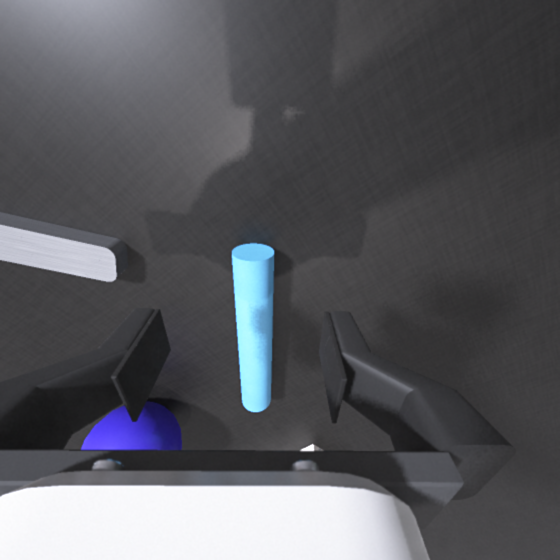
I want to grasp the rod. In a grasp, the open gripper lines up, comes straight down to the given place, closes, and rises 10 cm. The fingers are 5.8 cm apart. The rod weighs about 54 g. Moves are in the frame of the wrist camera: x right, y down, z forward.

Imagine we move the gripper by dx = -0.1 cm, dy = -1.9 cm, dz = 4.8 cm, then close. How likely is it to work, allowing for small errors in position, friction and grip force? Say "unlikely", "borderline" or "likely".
unlikely

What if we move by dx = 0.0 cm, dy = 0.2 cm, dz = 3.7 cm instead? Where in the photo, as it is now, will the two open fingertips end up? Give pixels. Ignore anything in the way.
[198, 320] and [309, 321]

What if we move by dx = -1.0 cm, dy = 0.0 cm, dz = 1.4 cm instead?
[157, 323] and [292, 325]
